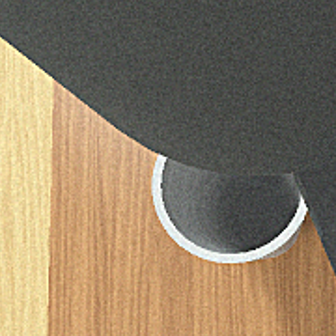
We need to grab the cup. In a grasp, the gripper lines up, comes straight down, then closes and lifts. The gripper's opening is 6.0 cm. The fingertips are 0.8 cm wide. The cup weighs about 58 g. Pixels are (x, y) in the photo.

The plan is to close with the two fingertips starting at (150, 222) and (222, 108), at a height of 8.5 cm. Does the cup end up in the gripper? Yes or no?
No
